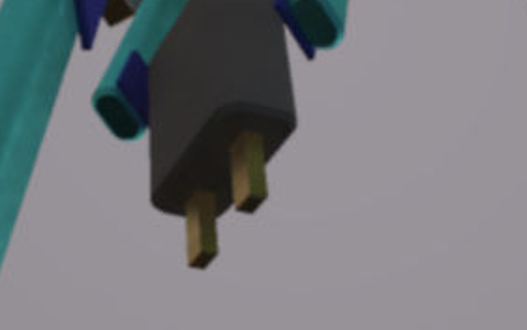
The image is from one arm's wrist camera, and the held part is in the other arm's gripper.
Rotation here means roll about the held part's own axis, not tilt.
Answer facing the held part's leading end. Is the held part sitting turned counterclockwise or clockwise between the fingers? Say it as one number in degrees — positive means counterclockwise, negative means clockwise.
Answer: 31
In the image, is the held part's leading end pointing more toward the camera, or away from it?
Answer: toward
